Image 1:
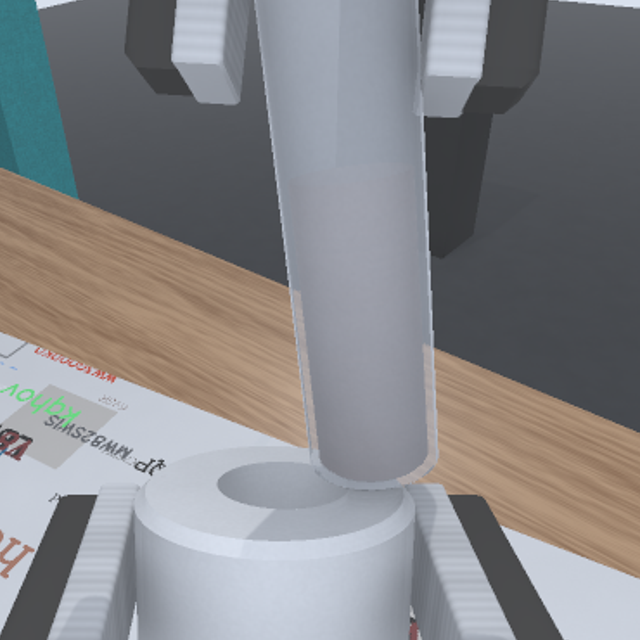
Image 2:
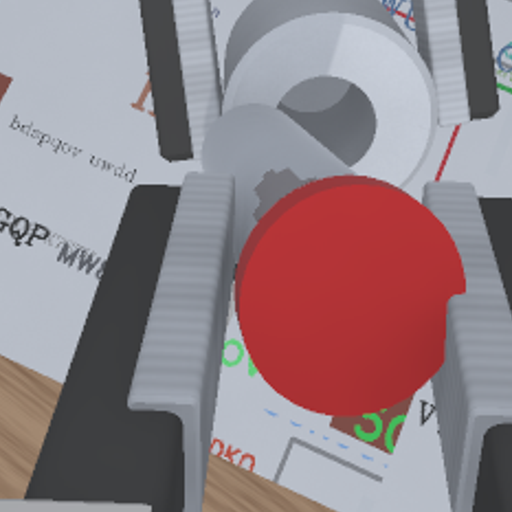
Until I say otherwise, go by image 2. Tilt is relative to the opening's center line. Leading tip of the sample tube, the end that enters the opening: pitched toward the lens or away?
Away
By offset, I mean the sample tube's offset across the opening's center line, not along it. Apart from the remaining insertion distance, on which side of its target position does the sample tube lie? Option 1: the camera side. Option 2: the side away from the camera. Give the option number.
2
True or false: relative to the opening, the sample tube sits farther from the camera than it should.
True
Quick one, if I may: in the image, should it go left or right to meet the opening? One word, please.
right
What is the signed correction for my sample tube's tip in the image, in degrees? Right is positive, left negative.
8.2°
